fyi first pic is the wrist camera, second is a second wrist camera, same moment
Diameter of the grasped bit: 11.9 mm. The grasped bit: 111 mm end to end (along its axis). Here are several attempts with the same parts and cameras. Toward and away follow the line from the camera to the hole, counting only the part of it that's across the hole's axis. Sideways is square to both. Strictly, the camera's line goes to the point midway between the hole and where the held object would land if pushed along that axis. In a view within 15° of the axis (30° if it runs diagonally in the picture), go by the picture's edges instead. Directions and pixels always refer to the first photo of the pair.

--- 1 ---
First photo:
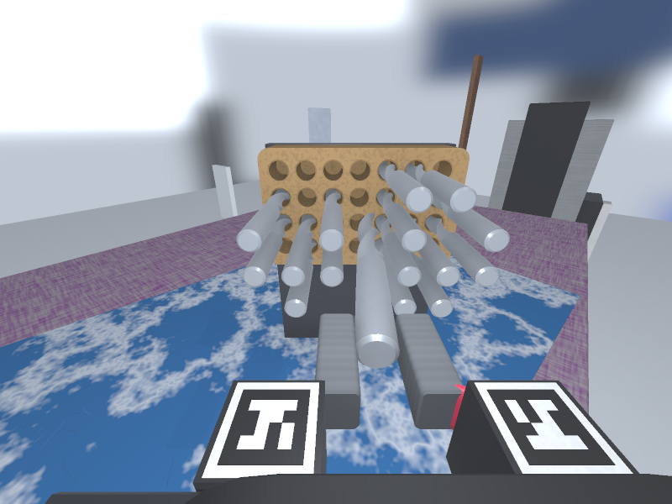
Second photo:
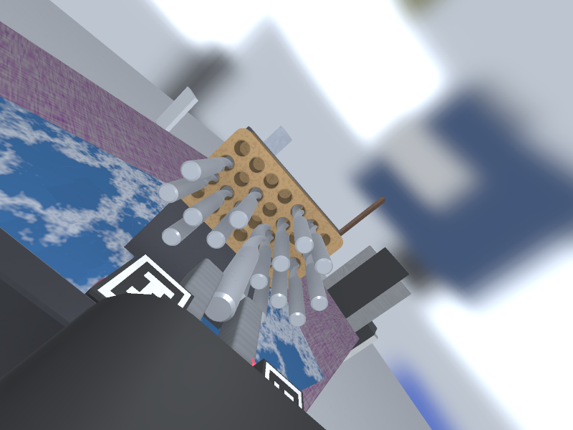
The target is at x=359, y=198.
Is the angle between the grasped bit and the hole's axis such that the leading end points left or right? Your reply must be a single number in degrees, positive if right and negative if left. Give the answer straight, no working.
4
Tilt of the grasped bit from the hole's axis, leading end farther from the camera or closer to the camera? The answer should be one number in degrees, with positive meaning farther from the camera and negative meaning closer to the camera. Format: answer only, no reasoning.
2

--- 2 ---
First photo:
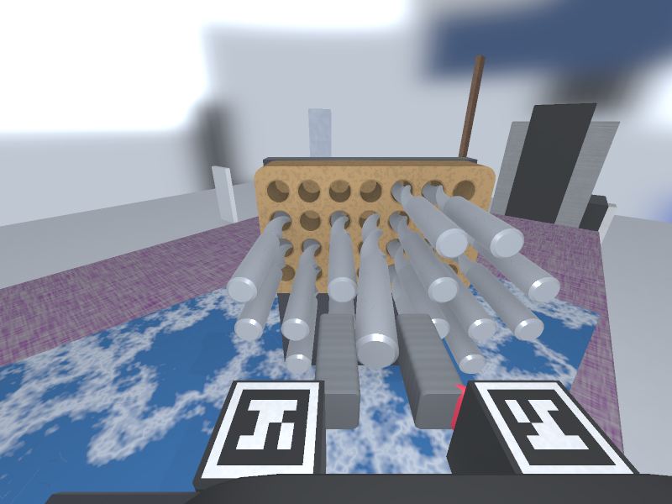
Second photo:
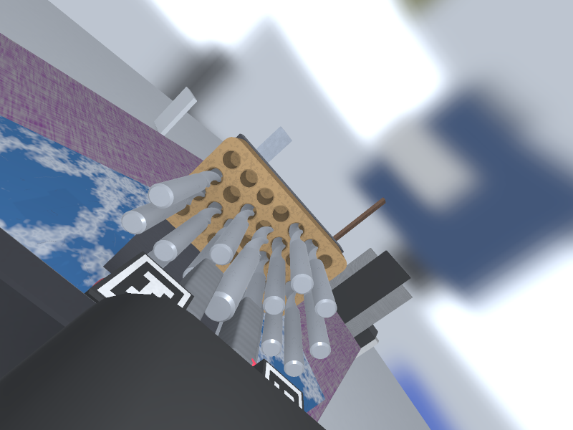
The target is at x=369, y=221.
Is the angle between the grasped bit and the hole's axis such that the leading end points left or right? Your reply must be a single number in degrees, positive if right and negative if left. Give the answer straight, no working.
6
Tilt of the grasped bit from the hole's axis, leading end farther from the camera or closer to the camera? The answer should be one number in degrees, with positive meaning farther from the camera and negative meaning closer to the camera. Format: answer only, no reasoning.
2

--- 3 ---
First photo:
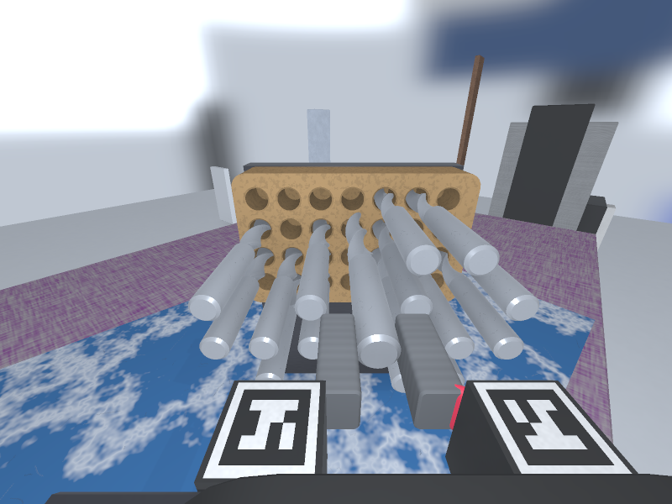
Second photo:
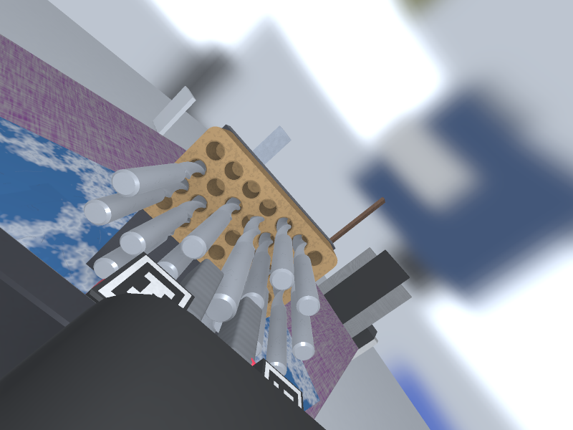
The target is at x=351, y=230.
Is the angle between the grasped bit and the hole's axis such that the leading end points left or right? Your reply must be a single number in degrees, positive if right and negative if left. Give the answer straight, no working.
0
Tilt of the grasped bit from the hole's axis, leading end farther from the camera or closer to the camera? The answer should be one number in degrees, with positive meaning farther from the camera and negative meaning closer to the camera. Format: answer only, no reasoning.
0

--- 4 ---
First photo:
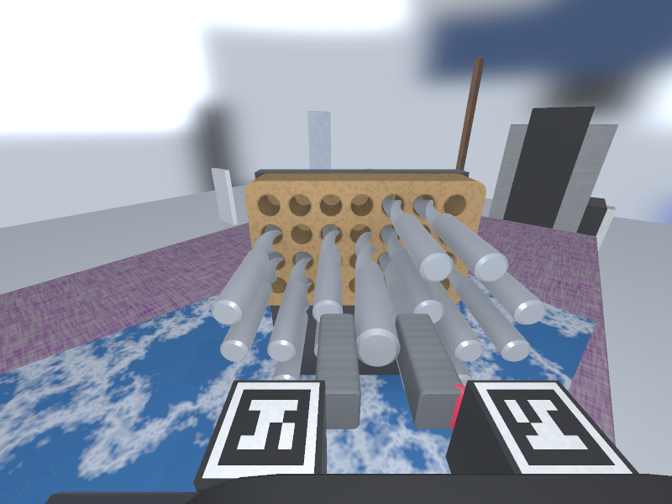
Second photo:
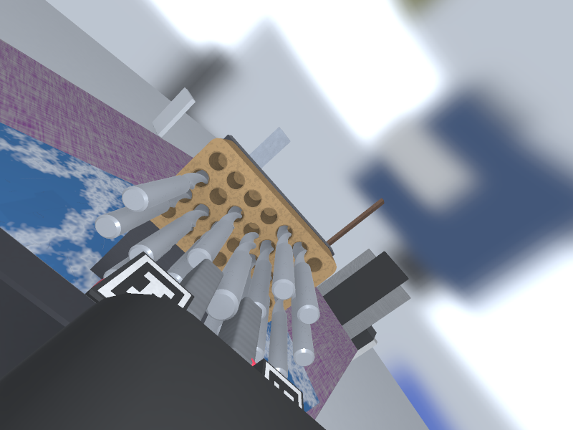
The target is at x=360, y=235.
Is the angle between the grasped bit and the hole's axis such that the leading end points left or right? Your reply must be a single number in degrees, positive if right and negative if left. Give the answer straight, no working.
2
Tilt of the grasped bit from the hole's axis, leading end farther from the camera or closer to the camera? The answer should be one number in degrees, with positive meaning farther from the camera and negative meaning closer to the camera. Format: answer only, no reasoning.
8

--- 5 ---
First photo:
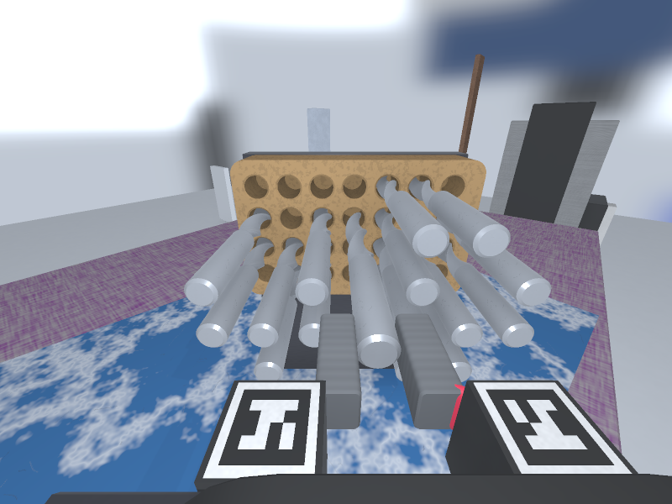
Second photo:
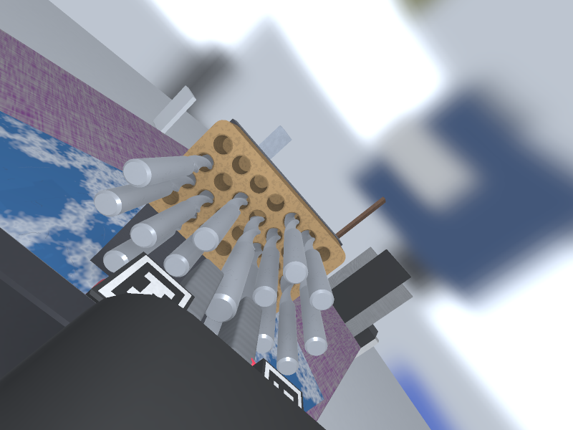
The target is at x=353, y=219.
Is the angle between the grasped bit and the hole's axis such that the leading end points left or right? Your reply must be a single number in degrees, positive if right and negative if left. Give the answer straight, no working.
0
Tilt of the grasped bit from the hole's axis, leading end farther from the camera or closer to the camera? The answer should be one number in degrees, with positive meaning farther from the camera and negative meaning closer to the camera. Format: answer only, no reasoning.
0

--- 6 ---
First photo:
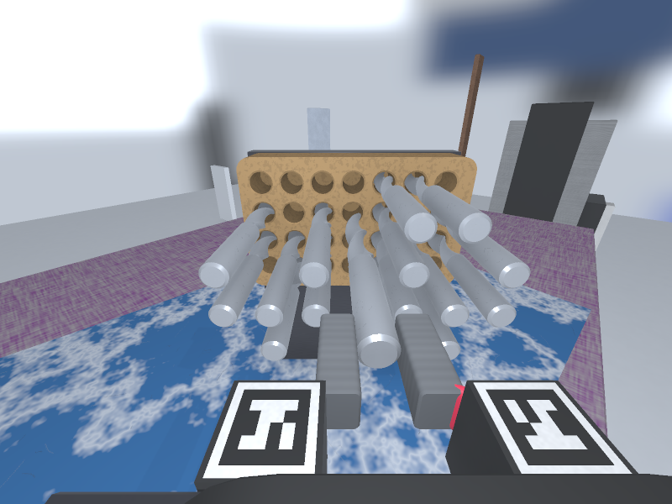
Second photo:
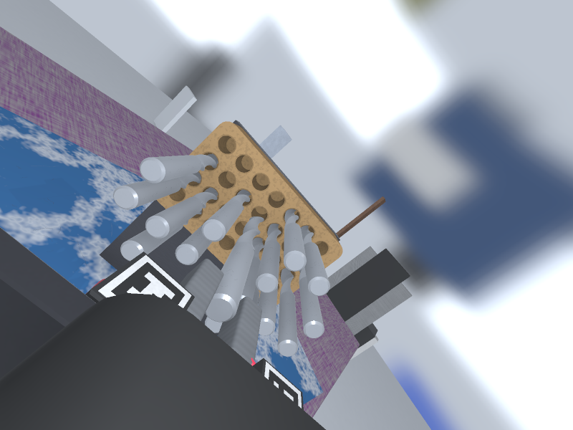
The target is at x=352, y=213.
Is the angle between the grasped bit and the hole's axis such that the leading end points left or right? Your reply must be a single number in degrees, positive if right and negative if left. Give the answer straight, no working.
0
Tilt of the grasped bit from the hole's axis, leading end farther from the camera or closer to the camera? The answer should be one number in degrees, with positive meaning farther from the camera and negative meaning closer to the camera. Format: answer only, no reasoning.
0
